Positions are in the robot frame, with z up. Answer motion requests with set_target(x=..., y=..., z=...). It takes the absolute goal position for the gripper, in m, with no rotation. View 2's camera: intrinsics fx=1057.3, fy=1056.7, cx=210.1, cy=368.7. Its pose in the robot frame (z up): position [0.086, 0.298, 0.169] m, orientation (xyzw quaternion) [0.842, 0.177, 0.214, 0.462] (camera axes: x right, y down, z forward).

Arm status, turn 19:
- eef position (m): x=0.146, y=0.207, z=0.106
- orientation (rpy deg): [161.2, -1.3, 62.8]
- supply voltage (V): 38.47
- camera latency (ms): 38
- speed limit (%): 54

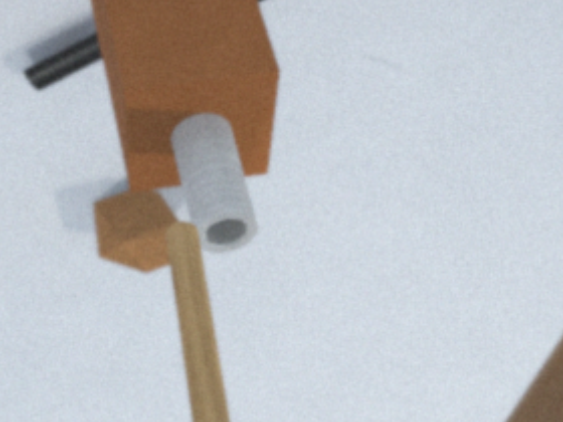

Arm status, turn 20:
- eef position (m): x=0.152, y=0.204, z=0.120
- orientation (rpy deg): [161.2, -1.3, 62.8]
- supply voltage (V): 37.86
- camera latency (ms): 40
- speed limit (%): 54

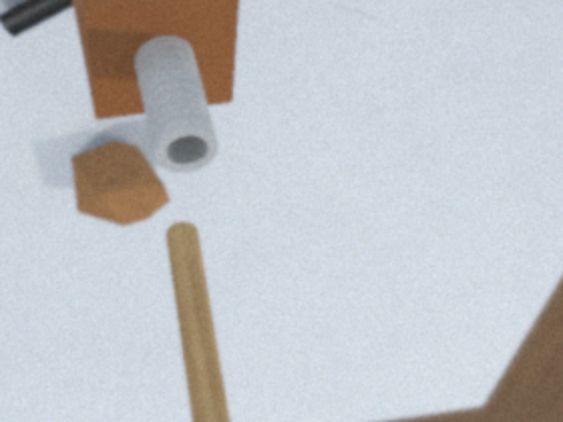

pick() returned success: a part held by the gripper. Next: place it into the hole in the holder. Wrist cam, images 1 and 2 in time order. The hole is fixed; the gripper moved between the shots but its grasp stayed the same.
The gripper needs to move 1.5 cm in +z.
set_target(x=0.152, y=0.204, z=0.135)
